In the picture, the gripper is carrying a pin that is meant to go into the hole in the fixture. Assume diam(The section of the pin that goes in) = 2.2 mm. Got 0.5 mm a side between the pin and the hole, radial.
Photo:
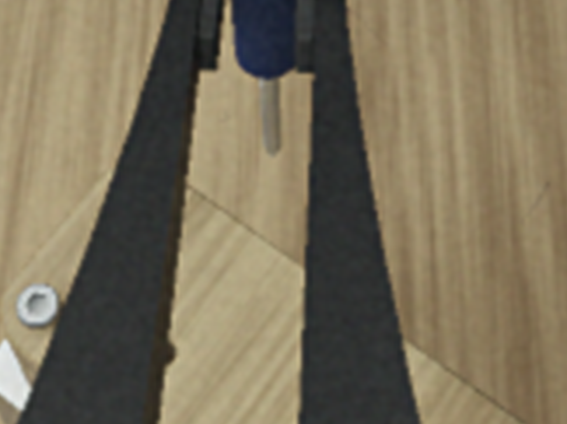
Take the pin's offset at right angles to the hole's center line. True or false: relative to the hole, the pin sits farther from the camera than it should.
True

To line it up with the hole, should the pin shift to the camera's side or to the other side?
the camera's side

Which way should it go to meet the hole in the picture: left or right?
Left

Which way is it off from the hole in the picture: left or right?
Right

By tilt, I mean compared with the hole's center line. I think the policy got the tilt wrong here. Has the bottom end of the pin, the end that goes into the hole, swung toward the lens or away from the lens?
toward
